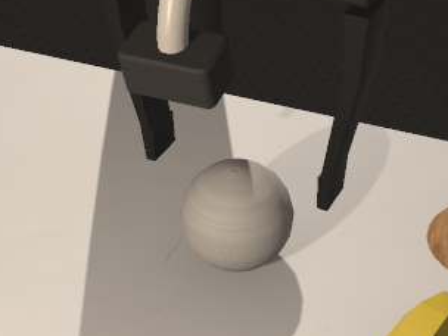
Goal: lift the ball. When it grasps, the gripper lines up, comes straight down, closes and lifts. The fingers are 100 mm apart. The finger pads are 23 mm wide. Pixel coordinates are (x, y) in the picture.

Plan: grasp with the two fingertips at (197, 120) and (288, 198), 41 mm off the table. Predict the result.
A finger hits the ball on the way in.
